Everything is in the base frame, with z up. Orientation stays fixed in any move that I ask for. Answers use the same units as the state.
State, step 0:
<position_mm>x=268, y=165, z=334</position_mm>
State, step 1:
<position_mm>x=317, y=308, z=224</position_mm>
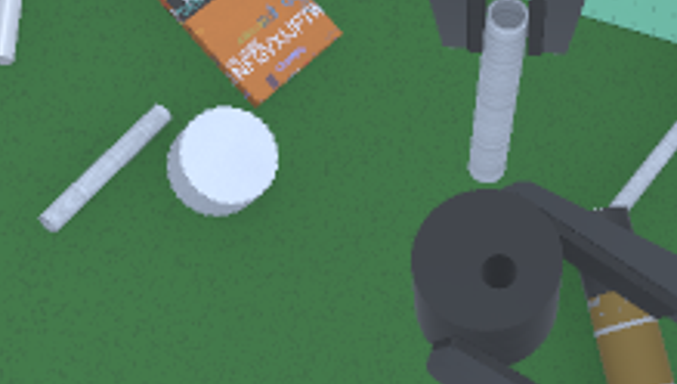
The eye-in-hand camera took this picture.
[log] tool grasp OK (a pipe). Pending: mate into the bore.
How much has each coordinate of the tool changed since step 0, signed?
x=49, y=143, z=-110
